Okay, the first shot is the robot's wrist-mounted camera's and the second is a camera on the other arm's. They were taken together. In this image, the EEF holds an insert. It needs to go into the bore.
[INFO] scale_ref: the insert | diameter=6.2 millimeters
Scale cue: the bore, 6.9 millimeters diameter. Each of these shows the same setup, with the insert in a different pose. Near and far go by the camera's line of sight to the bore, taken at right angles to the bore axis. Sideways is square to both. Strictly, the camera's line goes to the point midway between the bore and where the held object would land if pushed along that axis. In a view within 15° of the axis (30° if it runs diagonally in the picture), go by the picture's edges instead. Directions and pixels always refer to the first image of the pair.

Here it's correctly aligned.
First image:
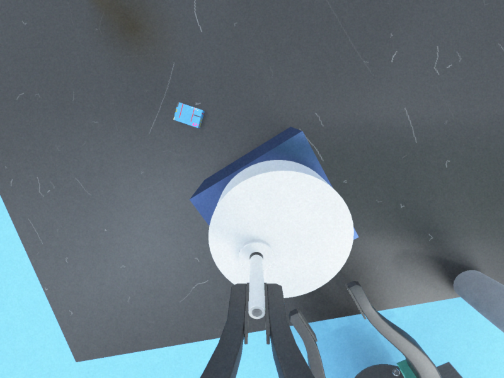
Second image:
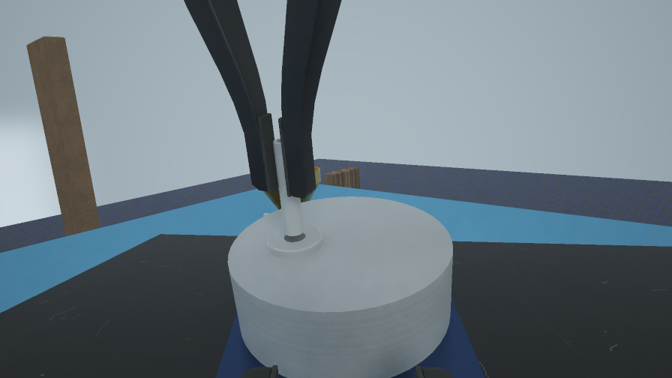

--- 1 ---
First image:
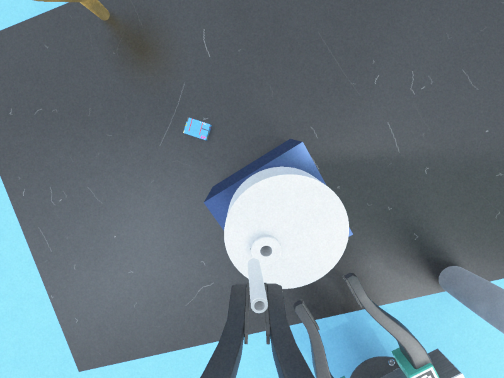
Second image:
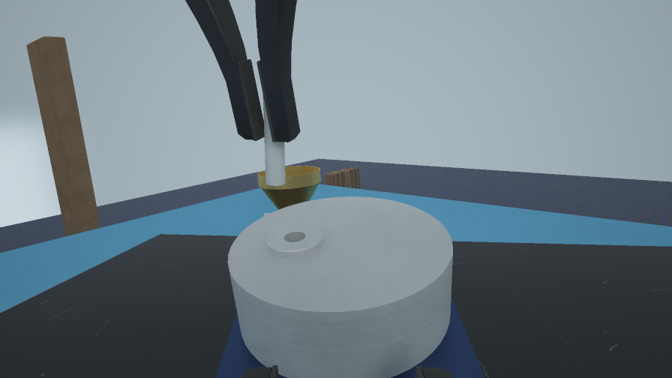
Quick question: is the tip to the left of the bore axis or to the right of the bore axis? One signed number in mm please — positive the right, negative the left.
-7

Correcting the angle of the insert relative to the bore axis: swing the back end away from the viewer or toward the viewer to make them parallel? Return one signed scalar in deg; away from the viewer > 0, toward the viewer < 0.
5.7
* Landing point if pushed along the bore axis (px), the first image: (252, 246)

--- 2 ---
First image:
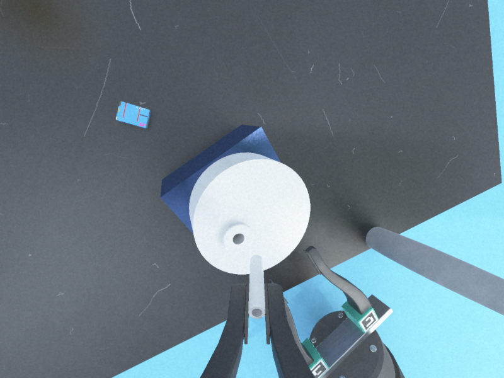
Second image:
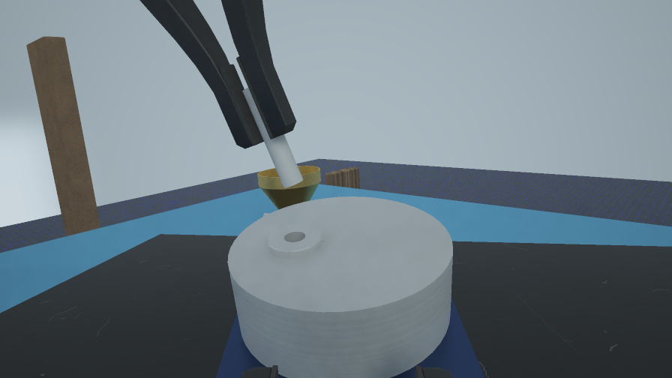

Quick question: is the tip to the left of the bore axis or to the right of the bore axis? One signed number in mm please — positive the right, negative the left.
2
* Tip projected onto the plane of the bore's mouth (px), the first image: (244, 240)

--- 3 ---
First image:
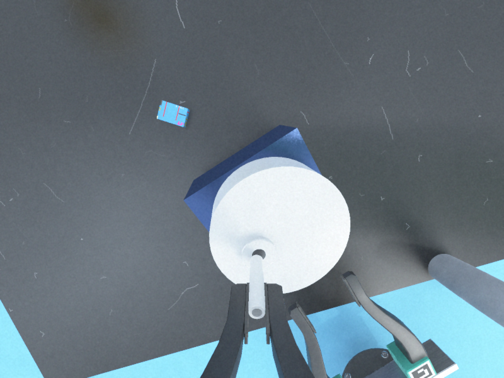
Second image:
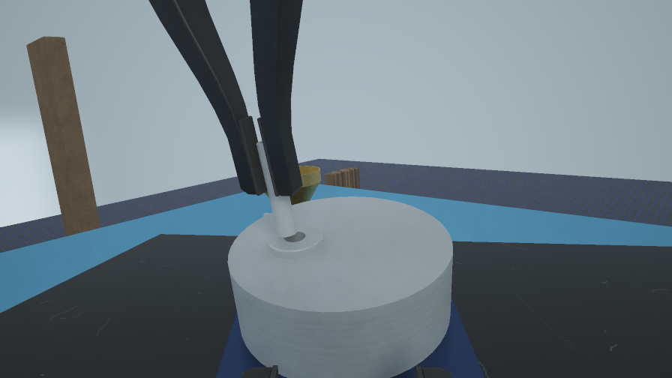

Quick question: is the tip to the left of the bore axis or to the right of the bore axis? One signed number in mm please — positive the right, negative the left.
-2
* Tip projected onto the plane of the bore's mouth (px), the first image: (256, 258)

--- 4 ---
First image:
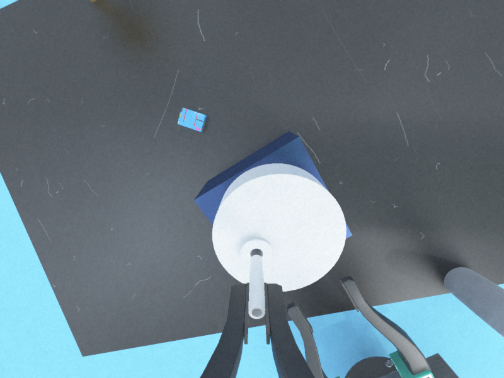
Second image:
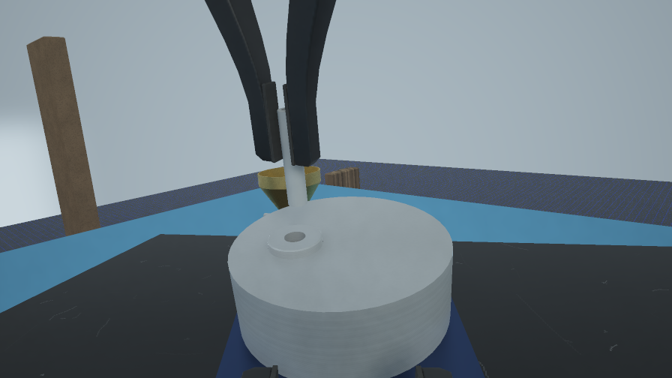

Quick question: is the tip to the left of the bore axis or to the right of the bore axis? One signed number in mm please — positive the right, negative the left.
0

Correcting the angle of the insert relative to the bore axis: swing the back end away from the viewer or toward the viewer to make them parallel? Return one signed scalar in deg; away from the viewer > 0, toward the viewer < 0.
0.0
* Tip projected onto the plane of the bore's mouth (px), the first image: (256, 248)

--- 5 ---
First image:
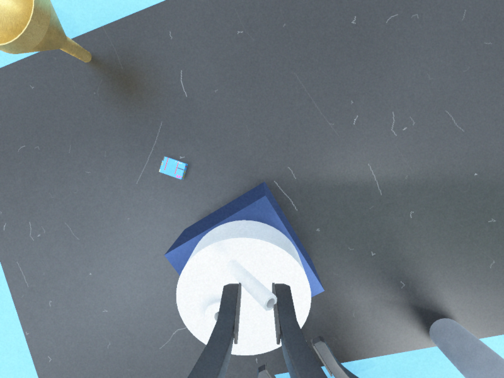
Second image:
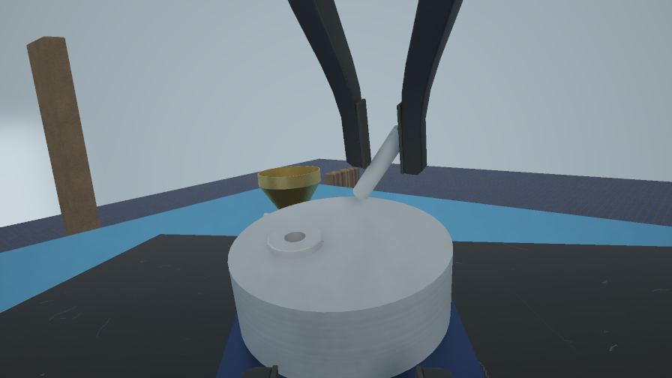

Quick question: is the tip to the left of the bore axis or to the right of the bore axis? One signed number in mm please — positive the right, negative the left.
1

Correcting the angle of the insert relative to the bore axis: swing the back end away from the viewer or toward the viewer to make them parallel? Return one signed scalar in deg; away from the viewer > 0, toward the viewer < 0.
7.3
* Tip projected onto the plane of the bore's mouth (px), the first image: (232, 261)
